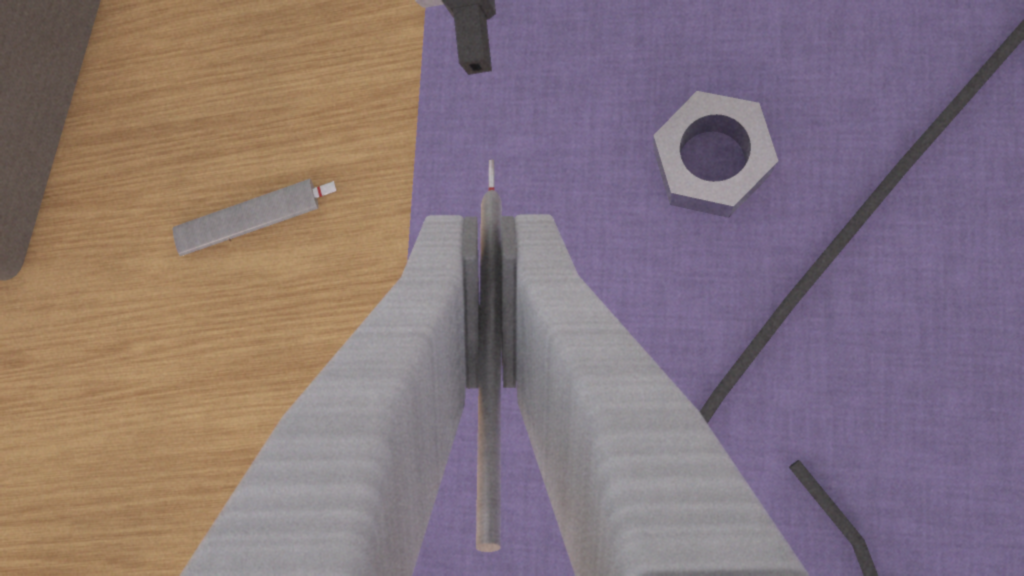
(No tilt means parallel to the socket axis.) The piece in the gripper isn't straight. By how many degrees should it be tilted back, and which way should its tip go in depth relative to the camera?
21°, tip toward the camera
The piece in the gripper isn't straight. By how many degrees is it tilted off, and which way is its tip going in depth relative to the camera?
21°, tip away from the camera
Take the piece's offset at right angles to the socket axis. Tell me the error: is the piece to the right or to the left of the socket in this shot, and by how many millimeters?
To the right, 1 millimeter
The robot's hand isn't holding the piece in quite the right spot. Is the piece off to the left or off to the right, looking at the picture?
It's off to the right.
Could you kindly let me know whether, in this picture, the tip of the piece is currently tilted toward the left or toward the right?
The tip is tilted toward the right.
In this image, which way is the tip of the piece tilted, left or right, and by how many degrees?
Right, 6 degrees
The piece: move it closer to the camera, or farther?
Closer
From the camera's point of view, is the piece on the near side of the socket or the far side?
The far side.
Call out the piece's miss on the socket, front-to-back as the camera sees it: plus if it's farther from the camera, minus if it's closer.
+2 mm
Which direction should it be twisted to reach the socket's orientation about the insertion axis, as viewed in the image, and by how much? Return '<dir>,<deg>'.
counterclockwise,14
